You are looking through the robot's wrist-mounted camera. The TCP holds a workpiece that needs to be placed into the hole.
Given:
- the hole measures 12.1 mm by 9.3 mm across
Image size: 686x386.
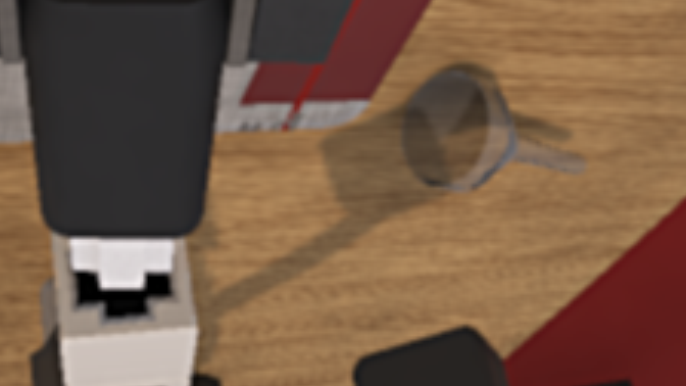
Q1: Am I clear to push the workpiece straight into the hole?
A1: No. Turn the workpiece 6 degrees counterclockwise, as seen from its back end. Then slide it straight in.
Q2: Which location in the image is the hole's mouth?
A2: [122, 276]
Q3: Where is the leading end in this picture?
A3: [122, 246]
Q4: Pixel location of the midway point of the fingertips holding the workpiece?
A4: [124, 27]
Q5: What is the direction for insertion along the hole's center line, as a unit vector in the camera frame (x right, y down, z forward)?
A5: [-0.05, 0.51, 0.86]
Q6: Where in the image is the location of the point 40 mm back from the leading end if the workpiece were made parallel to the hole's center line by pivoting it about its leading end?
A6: [125, 46]
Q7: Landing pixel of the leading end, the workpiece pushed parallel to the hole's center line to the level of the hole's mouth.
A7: [121, 277]
